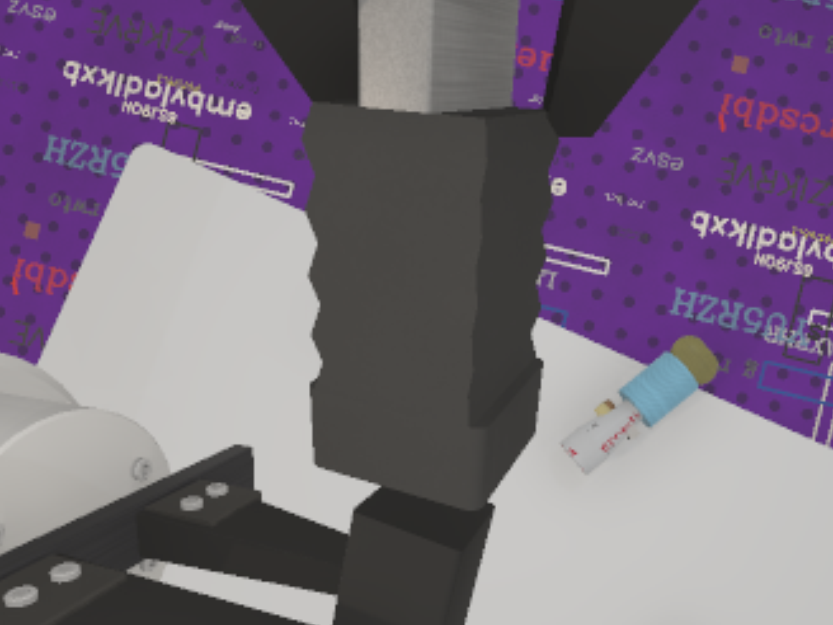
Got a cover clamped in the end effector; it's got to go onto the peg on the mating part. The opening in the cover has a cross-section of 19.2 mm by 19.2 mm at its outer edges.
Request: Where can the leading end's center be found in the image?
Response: (430, 447)
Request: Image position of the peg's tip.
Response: (428, 507)
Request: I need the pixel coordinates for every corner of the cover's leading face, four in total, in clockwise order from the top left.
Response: (308, 466), (395, 395), (538, 430), (478, 515)
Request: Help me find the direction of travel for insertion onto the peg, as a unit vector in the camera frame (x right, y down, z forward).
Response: [-0.22, 0.92, 0.32]
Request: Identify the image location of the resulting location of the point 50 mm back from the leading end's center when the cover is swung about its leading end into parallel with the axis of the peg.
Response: (512, 72)
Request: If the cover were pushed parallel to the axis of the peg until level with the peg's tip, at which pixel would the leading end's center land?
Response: (414, 520)
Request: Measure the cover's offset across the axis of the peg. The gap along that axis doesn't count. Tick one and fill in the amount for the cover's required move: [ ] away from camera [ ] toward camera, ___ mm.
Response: Away from camera, 4.9 mm
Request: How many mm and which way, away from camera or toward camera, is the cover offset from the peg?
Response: 4.9 mm toward the camera.
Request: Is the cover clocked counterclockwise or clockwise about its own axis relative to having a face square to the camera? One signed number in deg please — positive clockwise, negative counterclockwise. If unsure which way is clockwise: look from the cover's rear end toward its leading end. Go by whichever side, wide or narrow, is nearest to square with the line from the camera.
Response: 24
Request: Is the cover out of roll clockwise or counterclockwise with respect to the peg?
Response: Clockwise
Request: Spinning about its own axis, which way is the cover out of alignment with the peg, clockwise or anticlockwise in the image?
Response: It's out clockwise.
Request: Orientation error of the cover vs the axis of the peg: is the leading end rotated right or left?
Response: Right
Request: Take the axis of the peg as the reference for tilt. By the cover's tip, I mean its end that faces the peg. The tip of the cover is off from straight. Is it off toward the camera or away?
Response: away
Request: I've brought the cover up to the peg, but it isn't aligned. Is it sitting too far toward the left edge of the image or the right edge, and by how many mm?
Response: The left edge, 1.5 mm
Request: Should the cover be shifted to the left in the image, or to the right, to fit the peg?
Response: It should be shifted to the right.
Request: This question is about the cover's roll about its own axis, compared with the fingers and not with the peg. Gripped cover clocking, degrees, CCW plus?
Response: -23°
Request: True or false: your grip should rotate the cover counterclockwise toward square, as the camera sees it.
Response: True
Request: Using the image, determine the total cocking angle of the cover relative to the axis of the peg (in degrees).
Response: 12 degrees
